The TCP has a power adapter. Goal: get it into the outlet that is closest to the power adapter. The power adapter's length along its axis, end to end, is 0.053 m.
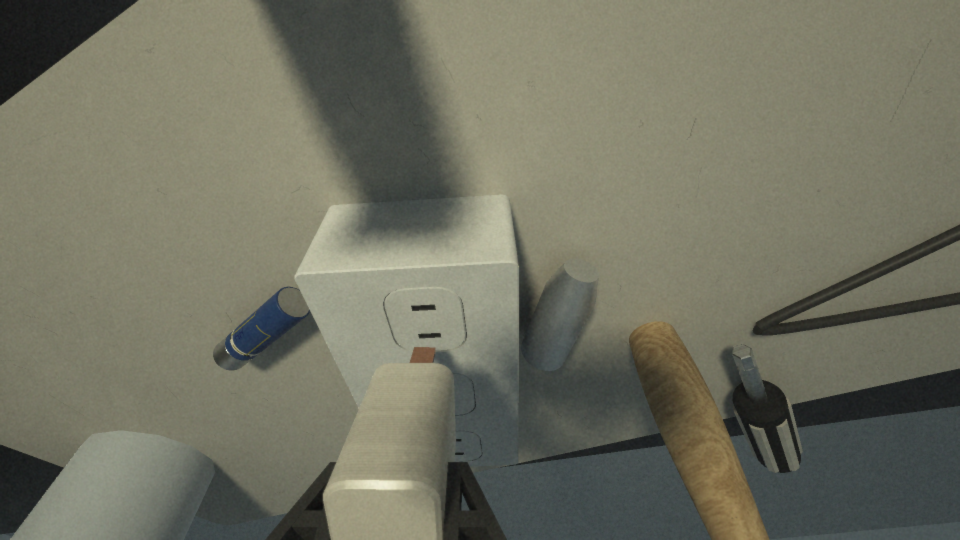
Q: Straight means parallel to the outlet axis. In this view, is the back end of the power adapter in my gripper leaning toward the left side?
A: Yes

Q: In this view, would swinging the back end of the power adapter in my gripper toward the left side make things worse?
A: Yes

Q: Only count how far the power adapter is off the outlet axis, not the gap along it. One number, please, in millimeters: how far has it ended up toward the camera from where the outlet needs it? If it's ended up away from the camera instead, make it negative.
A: -9 mm

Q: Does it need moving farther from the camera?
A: No.

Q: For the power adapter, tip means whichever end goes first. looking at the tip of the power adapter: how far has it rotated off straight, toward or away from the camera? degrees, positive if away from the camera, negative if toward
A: +19°

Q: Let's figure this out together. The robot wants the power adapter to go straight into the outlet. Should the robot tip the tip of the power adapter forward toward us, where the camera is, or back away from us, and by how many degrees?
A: Forward toward us, 19 degrees.

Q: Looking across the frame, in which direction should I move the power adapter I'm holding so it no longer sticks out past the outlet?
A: To the left.

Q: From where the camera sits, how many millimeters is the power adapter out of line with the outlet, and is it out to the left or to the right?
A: 1 mm, to the right

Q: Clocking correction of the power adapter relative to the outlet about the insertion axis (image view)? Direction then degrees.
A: CCW 4 deg
